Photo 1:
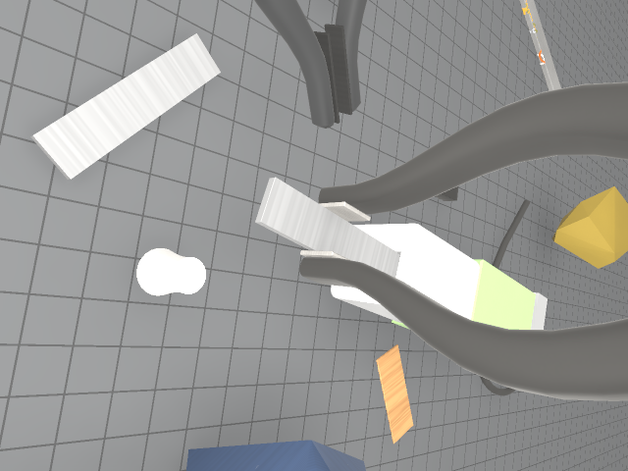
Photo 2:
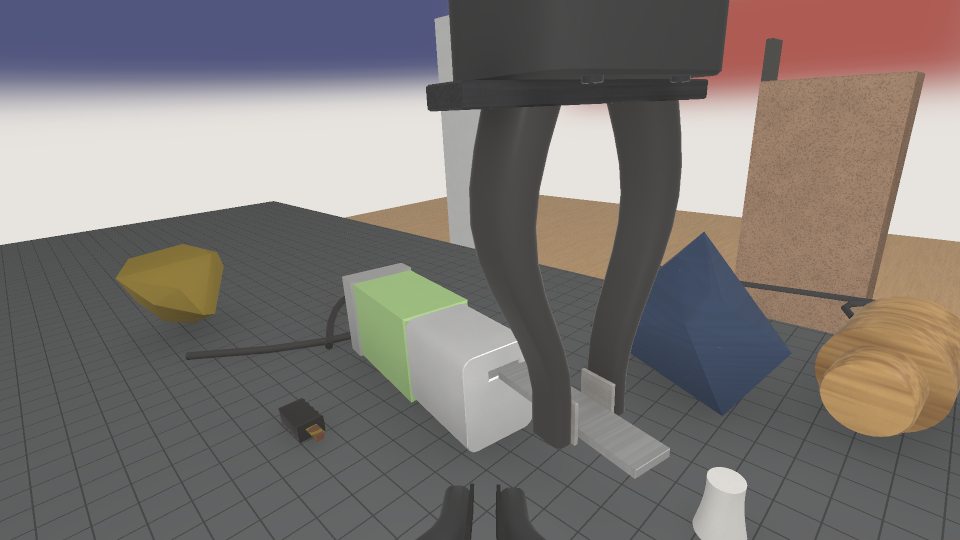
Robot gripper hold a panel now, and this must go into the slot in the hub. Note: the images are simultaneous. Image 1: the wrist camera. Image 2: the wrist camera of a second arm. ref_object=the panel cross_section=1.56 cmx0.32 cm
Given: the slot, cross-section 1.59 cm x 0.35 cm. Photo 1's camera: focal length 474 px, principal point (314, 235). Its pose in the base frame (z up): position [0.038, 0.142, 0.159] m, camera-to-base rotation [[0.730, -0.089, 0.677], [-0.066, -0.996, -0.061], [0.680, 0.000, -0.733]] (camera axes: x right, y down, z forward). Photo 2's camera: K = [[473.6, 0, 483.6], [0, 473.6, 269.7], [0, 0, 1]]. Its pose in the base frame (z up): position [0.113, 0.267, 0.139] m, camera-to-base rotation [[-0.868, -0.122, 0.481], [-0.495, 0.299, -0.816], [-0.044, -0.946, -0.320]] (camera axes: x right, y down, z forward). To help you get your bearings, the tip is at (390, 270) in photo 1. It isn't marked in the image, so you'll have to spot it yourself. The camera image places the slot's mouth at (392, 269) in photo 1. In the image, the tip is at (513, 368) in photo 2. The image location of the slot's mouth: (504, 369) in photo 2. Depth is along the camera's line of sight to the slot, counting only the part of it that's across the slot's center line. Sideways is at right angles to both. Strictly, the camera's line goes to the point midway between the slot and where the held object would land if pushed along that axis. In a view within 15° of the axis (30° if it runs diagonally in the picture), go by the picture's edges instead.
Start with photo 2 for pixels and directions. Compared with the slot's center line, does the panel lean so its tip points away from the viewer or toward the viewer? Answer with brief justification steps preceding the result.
If it were straight, the panel would be seen about 47° from end-on
It's seen about 46° from end-on
Its back end leans 47 - 46 = 1° toward the viewer, so its tip points away from the viewer
Answer: Away

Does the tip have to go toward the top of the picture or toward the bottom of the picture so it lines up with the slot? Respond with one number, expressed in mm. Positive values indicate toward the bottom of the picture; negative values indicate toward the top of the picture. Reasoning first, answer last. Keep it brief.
Tip at (513, 368), slot at (504, 369)
Gap along the axis ≈ 4.0 mm
Pushed straight in, it lands at (507, 364)
Its miss has a component of 5.9 px toward the top of the picture
Scale that way ≈ 2.41 px/mm
Offset = 5.9 / 2.41 = 2.4 mm
Answer: +2.4

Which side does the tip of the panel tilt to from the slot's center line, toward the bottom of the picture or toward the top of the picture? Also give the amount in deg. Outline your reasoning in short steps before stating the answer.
Tip at (513, 368)
50 mm back along its center line: (604, 430)
If it were straight, that would be at (608, 428)
The difference has a component of 3.5 px toward the bottom of the picture
At about 3.07 px/mm, that's 3.5 / 3.07 = 1.1 mm
Its back end leans asin(1.1 / 50) = 1° that way, so its tip points toward the top of the picture
Answer: 1° up

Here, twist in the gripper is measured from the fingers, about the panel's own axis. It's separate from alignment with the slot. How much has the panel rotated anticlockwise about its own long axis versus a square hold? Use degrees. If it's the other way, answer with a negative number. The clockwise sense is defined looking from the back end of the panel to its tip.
0
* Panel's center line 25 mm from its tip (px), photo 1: (351, 248)
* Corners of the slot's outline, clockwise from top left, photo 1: (393, 251), (400, 251), (392, 288), (385, 287)
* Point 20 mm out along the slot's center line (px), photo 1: (363, 254)
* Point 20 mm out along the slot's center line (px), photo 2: (536, 390)
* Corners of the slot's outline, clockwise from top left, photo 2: (489, 372), (519, 360), (519, 367), (489, 380)
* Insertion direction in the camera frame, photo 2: [-0.58, -0.24, 0.78]
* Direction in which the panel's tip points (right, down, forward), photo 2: [-0.55, -0.24, 0.80]
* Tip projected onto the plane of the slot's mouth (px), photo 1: (395, 273)
